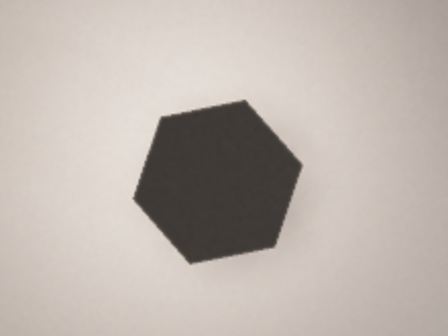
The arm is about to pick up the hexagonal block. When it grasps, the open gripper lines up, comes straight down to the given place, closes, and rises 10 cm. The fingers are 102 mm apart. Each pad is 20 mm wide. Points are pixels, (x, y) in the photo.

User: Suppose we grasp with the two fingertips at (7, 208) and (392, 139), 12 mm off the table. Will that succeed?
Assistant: Yes.
